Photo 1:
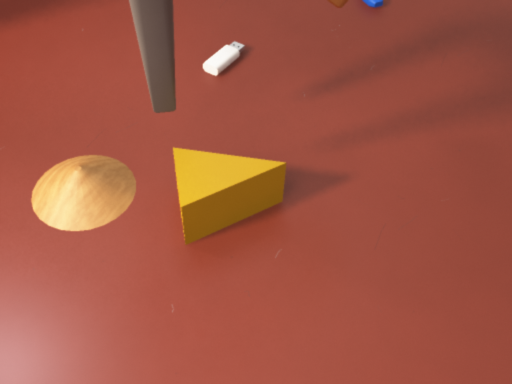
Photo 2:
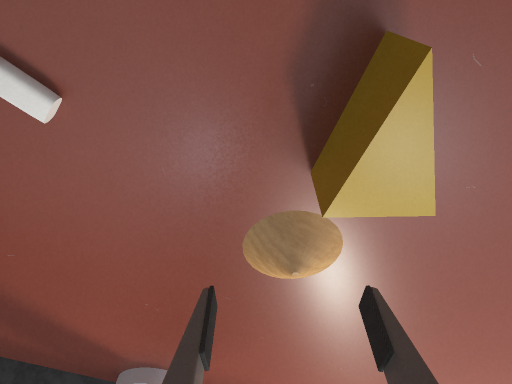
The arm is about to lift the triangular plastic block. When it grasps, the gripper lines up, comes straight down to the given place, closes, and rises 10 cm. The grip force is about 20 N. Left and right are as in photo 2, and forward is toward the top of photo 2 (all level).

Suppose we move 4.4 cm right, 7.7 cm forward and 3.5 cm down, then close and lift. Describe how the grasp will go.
The fingers miss it, and close on air.
